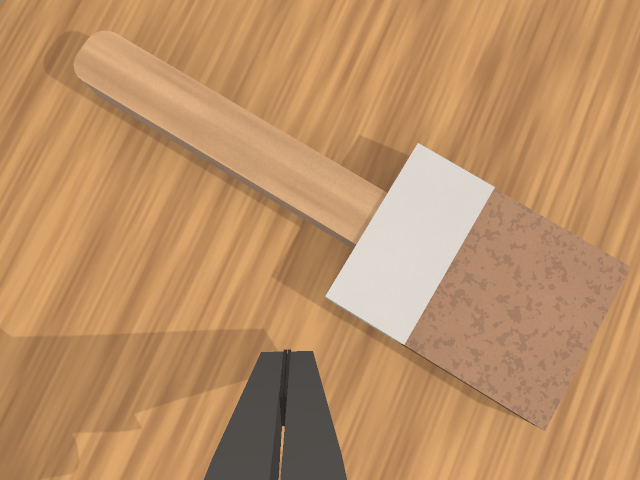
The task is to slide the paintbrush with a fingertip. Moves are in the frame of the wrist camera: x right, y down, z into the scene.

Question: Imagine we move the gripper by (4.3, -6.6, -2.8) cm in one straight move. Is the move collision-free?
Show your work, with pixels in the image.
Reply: Path of the gripper's tip: (288, 363) to (464, 112)
Height above the table: 0.8 cm to 4.4 cm
Nothing is in the way.
Answer: Yes

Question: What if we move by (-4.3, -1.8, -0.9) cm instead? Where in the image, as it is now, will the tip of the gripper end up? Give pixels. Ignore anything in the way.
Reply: (130, 306)

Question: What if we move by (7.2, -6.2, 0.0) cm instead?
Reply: (537, 149)
